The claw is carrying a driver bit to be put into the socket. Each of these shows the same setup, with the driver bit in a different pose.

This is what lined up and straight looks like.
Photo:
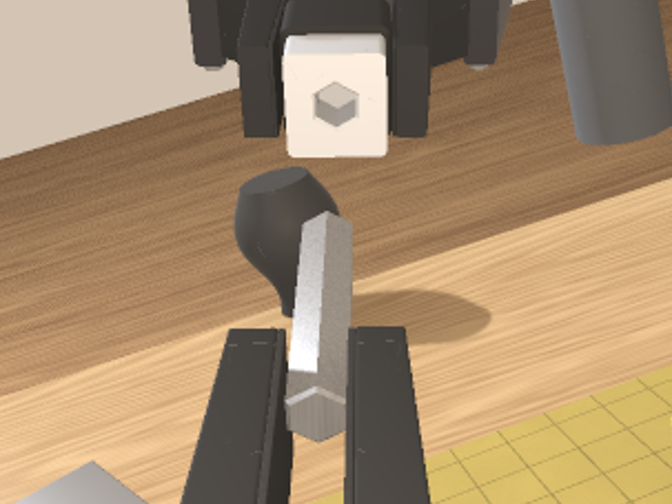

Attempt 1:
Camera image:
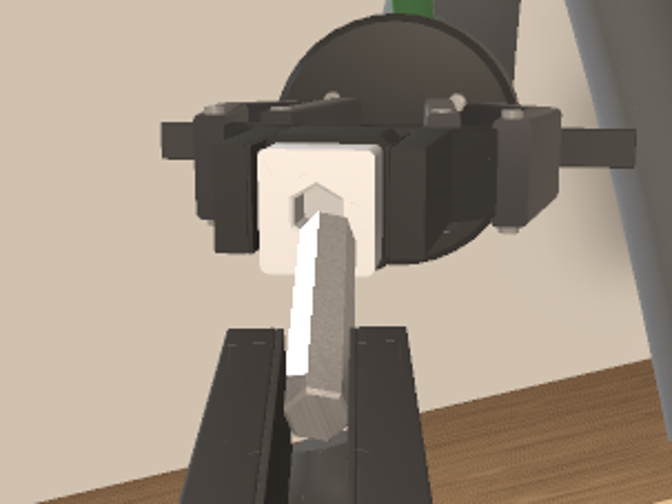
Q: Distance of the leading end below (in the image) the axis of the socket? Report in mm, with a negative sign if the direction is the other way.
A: 0.9

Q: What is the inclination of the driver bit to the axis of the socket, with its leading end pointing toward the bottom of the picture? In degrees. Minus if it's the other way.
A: -19

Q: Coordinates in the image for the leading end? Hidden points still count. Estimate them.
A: (328, 234)

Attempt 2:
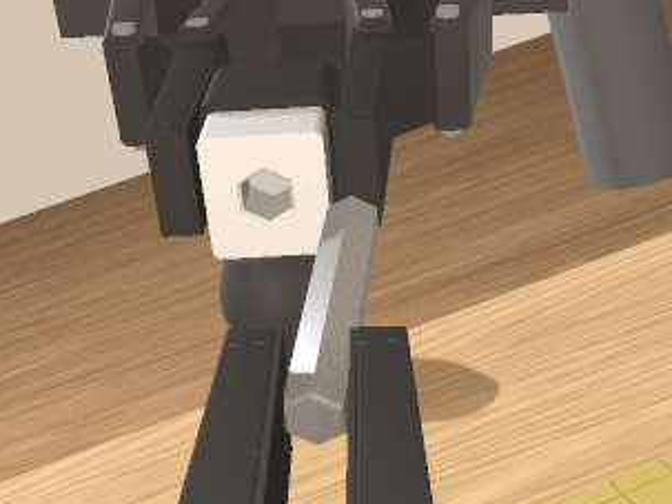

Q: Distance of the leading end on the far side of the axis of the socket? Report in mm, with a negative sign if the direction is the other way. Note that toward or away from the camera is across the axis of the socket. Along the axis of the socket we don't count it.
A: -2.7

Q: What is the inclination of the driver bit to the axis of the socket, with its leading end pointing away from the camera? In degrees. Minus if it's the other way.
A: -7

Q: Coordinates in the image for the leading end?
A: (353, 218)

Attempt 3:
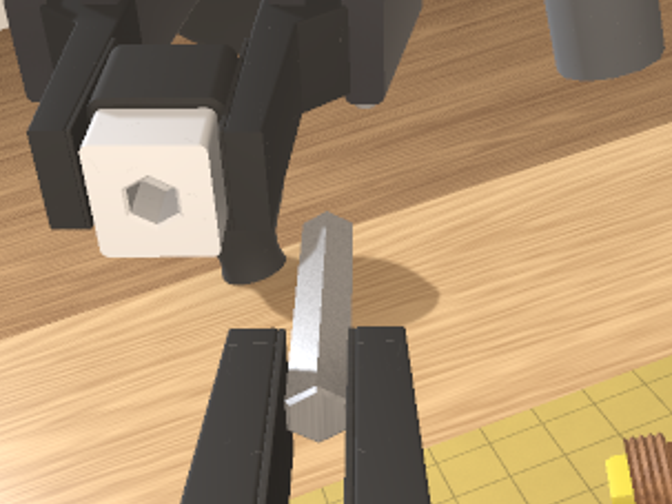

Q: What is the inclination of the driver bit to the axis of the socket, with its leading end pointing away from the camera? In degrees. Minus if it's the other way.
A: 7

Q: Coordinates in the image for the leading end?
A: (328, 234)

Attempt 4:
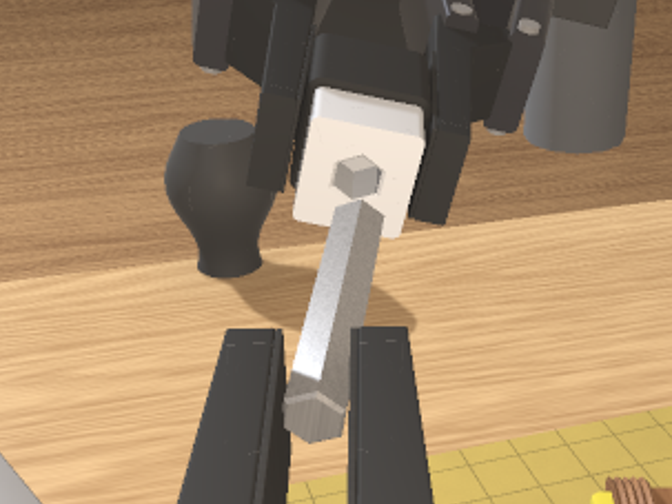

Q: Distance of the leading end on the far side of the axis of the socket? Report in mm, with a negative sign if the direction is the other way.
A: -7.2

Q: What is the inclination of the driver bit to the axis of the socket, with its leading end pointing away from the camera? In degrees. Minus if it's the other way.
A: 1

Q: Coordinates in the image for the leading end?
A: (358, 221)

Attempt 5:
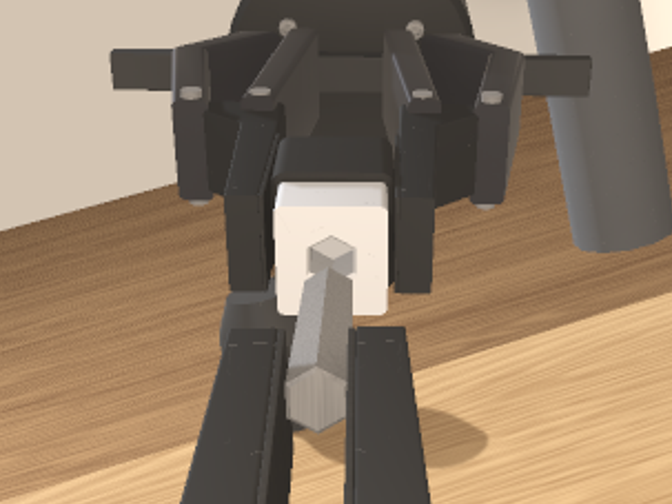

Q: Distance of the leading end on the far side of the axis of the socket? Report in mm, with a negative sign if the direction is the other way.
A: -4.1

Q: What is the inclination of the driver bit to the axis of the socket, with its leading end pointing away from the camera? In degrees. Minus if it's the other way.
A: 11

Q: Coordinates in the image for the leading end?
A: (328, 292)
